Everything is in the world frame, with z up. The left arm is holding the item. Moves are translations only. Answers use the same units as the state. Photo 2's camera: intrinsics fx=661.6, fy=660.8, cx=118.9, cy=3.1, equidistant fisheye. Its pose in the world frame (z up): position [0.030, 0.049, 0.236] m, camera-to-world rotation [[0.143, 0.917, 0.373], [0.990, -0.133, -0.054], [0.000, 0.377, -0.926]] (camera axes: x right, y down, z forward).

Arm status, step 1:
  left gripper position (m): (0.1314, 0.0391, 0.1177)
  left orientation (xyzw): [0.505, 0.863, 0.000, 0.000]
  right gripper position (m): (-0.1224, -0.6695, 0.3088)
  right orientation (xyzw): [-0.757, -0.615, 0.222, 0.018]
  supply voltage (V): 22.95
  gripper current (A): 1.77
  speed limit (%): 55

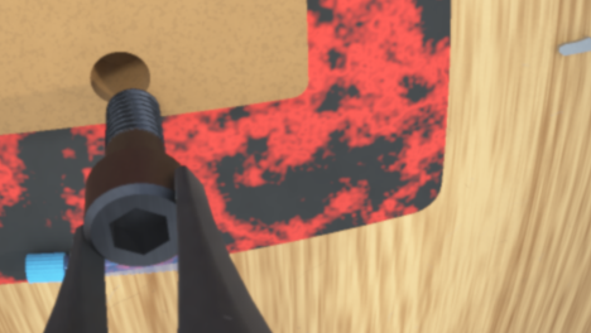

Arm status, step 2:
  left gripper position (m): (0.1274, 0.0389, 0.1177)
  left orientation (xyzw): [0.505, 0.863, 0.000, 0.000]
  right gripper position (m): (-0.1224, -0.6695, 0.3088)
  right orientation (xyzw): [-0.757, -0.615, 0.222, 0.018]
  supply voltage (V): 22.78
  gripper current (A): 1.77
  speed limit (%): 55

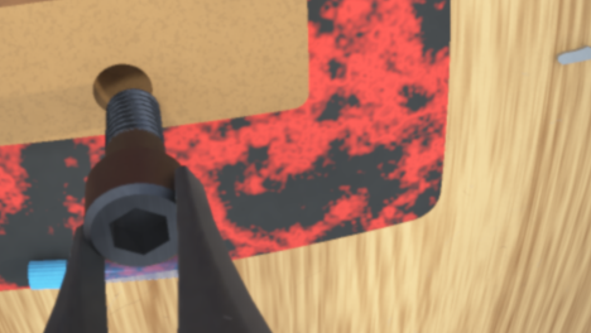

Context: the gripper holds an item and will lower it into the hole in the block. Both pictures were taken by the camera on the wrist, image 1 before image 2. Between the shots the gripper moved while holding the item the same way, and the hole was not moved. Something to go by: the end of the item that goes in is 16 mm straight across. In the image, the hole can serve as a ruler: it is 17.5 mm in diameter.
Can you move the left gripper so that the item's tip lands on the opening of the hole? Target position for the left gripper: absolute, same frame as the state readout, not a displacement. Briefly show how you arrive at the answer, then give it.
Now at (0.1274, 0.0389, 0.1177)
Move by (-0.0035, -0.0024, -0.0065)
x: 0.1274 - 0.0035 = 0.1239
y: 0.0389 - 0.0024 = 0.0365
z: 0.1177 - 0.0065 = 0.1112
Final answer: (0.1239, 0.0365, 0.1112)
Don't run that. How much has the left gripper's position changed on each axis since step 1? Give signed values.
(-0.0040, -0.0002, 0.0000)
